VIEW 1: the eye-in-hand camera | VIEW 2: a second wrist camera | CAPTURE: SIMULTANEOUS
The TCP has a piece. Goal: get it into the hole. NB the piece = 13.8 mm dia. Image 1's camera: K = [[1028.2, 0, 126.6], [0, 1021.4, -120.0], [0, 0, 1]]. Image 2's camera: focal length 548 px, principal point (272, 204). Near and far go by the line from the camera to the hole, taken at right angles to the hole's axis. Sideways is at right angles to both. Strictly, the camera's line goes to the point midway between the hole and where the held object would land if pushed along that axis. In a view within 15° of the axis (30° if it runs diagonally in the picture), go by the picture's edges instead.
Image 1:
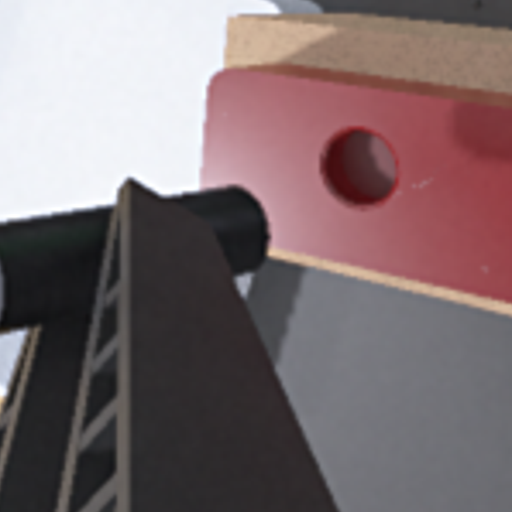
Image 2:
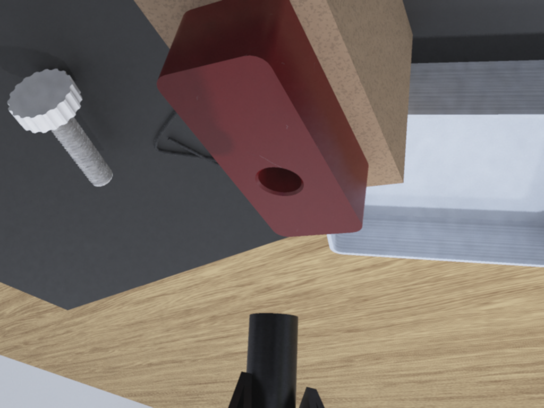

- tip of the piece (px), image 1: (236, 229)
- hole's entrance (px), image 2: (279, 182)
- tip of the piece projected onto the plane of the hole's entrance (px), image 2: (297, 188)
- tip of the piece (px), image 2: (273, 316)
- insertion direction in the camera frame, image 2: [0.18, -0.83, 0.52]
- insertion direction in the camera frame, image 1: [0.53, 0.11, 0.84]
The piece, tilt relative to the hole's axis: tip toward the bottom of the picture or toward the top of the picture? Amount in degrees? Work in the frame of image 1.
7° down
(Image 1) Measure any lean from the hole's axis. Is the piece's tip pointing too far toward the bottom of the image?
Yes
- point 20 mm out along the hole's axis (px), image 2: (268, 235)
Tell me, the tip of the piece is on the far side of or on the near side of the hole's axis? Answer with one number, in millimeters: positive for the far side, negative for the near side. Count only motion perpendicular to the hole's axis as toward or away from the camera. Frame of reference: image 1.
+6.0
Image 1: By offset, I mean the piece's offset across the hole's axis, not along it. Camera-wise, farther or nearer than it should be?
Farther
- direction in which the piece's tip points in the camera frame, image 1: [0.74, 0.09, 0.67]
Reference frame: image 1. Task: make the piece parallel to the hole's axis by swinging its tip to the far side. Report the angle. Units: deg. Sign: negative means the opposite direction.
+14
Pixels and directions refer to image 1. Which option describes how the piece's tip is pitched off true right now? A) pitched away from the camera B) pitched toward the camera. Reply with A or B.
B
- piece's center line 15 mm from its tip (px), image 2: (271, 371)
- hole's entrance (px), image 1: (358, 168)
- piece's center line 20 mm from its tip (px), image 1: (145, 247)
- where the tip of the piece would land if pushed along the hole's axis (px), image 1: (335, 188)
